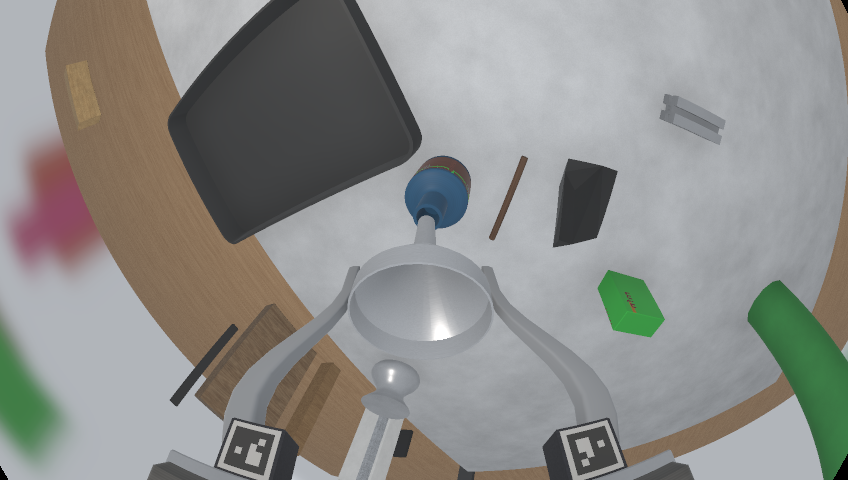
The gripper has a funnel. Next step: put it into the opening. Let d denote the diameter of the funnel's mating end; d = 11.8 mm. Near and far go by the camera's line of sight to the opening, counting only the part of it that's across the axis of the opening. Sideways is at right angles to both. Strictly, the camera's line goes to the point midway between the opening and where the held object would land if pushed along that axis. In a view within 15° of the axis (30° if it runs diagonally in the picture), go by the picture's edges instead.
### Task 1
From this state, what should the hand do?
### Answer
Swing the funnel's tail end 10 degrees left, pivoting on its tip. Move the funnel 1.7 mm closer to the camera. Then guide it straight in.
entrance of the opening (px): (427, 218)
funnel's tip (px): (426, 222)
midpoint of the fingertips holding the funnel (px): (420, 269)
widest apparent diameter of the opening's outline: 24 px
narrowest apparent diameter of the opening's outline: 21 px
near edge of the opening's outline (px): (432, 208)
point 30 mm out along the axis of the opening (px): (415, 244)
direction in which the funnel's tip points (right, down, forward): [0.05, -0.54, 0.84]
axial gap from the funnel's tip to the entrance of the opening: 2.5 mm
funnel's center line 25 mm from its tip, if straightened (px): (416, 245)
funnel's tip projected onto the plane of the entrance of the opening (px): (427, 220)
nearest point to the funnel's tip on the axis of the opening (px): (426, 219)
